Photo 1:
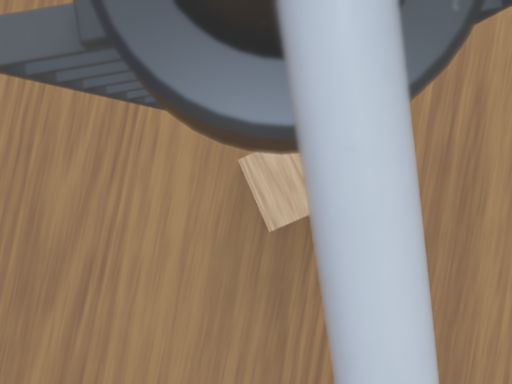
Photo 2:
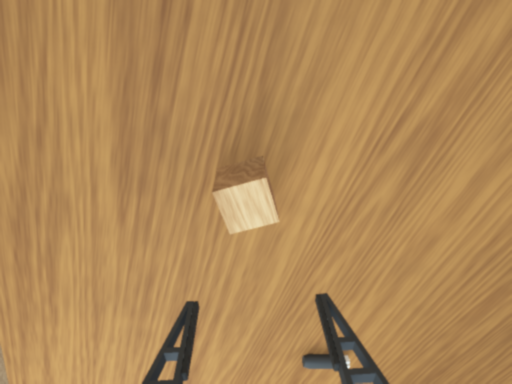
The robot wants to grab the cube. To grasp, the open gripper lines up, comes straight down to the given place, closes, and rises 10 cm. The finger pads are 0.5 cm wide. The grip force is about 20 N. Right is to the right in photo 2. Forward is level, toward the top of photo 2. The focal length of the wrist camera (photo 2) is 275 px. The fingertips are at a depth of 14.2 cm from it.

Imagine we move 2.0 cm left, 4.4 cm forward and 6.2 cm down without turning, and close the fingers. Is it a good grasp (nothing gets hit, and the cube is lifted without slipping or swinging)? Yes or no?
No

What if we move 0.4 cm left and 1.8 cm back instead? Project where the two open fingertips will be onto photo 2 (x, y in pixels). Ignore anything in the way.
[195, 325] and [304, 319]

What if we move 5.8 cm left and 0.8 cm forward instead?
[80, 297] and [201, 290]

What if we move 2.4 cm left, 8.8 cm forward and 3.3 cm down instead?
[136, 116] and [267, 109]

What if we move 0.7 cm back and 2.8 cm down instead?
[206, 272] and [303, 266]

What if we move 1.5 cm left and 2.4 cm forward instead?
[162, 271] and [289, 264]

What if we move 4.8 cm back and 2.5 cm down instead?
[211, 319] and [299, 313]

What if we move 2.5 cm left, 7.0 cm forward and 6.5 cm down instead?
[159, 133] and [261, 128]

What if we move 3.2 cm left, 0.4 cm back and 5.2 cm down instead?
[162, 243] and [250, 239]
